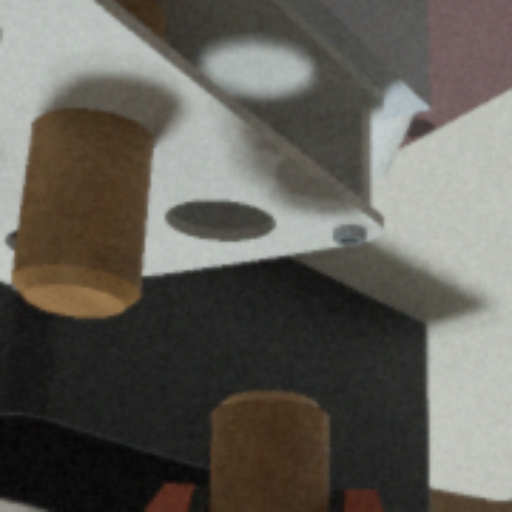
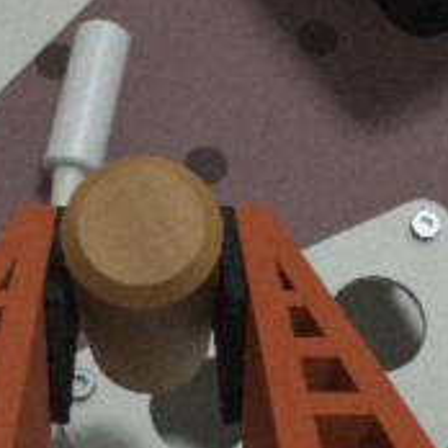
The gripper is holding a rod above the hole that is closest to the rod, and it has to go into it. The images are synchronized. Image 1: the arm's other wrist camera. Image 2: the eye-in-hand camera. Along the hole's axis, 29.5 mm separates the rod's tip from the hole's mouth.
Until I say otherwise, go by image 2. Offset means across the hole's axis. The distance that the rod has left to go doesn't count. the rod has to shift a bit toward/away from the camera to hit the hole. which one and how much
toward, 1.6 mm
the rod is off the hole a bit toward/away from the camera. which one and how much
away, 1.6 mm
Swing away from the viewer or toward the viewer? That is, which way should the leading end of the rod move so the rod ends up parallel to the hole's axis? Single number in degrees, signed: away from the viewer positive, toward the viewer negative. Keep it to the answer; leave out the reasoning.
-3.4
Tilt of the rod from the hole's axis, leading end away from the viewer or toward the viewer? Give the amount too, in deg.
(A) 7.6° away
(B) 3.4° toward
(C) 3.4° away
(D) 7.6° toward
C
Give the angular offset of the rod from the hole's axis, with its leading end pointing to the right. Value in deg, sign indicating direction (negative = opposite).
0.9
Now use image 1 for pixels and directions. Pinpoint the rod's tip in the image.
[270, 404]
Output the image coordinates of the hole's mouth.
[220, 221]
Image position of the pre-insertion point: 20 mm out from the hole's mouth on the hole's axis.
[213, 340]
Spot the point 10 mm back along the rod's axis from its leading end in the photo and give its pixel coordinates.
[269, 466]
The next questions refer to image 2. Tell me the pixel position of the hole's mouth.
[202, 406]
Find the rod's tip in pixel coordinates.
[149, 338]
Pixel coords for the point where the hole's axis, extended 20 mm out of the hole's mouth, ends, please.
[208, 372]
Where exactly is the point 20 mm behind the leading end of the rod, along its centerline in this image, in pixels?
[146, 297]
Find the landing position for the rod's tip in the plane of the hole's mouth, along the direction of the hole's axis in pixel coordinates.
[149, 392]
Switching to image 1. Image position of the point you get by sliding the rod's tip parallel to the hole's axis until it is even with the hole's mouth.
[276, 227]
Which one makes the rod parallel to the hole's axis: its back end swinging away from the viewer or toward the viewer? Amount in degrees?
3.4° away
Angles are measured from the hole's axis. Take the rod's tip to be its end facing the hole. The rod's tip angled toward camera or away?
away
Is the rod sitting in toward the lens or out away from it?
out
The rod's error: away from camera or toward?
Away from the camera.
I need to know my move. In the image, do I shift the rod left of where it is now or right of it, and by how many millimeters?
Left of it, 9.0 mm
